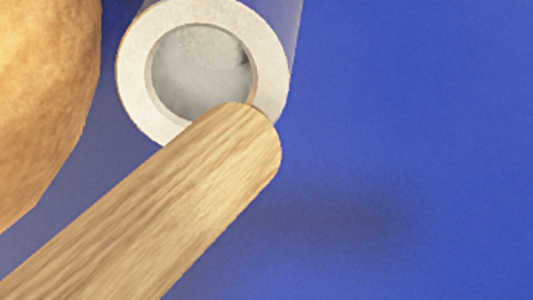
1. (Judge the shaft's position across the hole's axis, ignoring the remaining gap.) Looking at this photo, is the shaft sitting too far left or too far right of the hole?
It's sitting too far right.
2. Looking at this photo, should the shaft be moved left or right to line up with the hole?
It should be moved left.
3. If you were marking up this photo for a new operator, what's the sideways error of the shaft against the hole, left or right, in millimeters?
Right, 8.8 mm
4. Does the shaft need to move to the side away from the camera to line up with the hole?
No
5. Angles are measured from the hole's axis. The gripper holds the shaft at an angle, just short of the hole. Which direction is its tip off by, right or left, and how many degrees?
Right, 15.4 degrees
